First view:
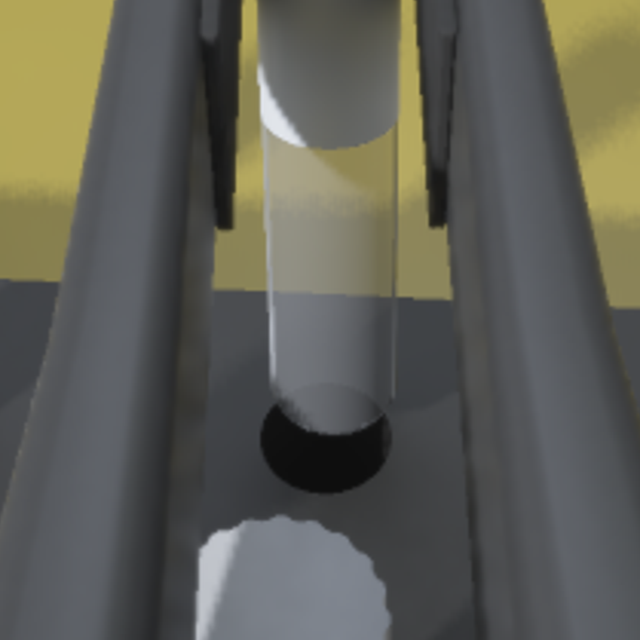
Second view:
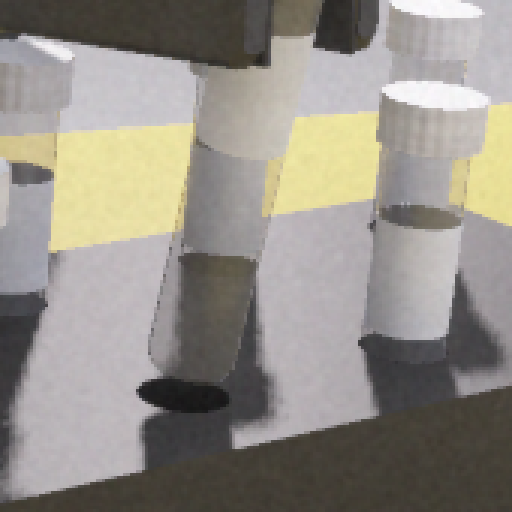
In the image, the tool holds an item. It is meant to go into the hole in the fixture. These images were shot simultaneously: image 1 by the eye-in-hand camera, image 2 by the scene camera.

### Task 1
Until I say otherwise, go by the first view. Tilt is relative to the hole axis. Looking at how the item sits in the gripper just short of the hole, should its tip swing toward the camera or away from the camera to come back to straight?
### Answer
Its tip should swing 9° away from the camera.
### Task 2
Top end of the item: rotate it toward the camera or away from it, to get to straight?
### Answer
Toward
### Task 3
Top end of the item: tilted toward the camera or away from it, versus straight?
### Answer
Away
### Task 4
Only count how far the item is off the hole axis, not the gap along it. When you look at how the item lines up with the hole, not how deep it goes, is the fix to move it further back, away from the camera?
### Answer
No
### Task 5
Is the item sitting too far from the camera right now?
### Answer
Yes
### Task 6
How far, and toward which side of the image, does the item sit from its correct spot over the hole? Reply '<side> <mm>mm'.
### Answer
right 0.7mm
